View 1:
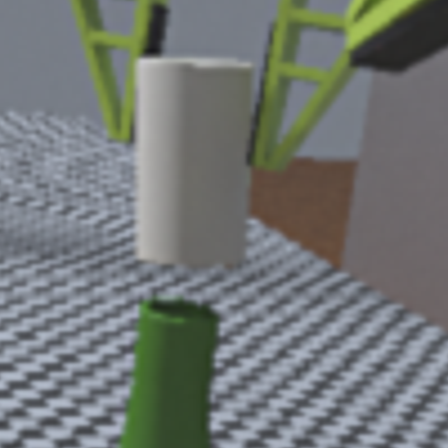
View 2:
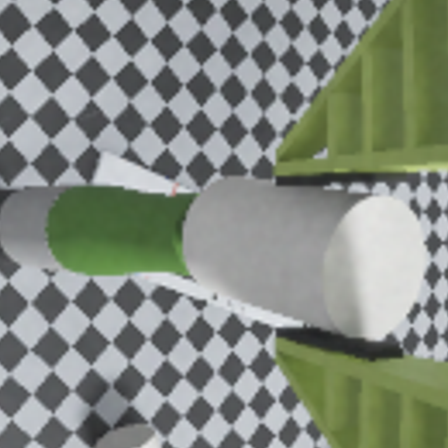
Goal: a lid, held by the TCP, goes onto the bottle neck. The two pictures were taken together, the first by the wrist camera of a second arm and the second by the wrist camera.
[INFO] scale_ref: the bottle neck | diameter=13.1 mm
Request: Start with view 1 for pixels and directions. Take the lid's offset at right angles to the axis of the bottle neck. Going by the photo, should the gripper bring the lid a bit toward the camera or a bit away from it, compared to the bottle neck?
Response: A bit toward the camera, 1.7 mm.
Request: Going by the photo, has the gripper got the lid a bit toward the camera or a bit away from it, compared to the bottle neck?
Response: A bit away from the camera, 1.7 mm.
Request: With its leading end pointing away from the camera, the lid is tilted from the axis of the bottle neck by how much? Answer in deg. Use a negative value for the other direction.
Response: -4.0
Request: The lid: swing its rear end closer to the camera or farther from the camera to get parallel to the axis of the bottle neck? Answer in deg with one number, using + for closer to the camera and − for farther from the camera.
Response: 4.0
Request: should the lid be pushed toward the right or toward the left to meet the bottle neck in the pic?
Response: toward the left
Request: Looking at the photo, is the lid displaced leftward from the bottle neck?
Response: No
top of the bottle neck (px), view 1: (180, 309)
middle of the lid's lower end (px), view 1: (191, 258)
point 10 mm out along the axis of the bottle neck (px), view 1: (187, 247)
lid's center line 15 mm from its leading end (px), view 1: (193, 160)
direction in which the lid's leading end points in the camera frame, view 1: [-0.03, 0.94, 0.35]
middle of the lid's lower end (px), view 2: (231, 235)
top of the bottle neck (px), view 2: (209, 235)
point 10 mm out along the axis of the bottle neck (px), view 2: (250, 237)
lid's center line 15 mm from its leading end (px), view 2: (298, 250)
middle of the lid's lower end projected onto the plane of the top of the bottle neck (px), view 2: (199, 234)
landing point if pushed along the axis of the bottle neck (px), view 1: (186, 307)
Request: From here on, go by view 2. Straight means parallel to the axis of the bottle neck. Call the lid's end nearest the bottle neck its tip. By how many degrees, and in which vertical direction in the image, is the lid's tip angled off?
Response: 6.3° up
